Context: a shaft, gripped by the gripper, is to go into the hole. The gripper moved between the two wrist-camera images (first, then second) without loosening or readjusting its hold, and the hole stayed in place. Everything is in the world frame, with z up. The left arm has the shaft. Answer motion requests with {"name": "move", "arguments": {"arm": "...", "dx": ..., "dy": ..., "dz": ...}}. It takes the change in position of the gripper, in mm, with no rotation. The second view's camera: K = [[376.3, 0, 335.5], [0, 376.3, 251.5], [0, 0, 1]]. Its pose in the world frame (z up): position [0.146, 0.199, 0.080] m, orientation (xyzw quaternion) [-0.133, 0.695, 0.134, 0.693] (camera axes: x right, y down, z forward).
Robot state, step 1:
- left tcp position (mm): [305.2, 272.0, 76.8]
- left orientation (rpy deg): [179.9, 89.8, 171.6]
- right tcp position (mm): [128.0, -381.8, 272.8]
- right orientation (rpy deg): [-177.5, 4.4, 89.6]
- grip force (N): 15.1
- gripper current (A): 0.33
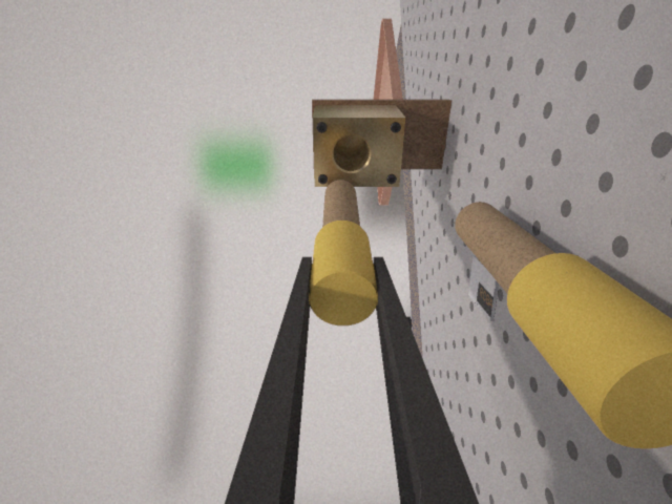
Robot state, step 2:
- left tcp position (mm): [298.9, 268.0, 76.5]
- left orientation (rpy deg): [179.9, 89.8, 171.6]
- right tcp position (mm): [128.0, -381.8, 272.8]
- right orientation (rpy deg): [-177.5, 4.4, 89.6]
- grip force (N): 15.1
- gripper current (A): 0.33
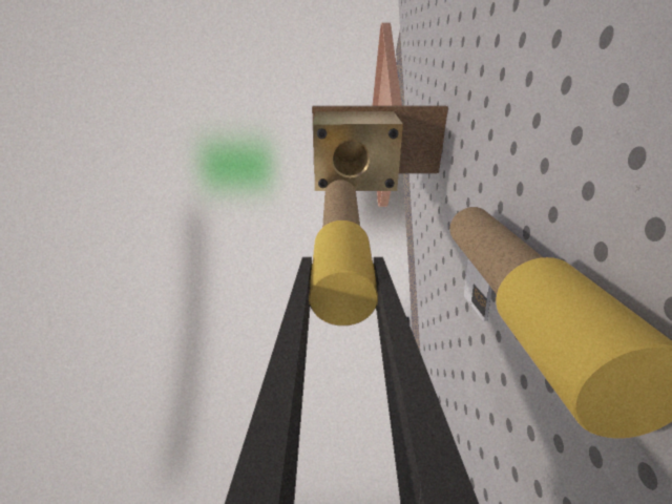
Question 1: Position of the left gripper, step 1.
[305.2, 272.0, 76.8]
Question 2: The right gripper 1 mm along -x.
{"name": "move", "arguments": {"arm": "right", "dx": -1.0, "dy": 0.0, "dz": 0.0}}
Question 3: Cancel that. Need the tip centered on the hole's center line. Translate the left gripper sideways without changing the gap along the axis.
{"name": "move", "arguments": {"arm": "left", "dx": -3.0, "dy": -20.3, "dz": -6.3}}
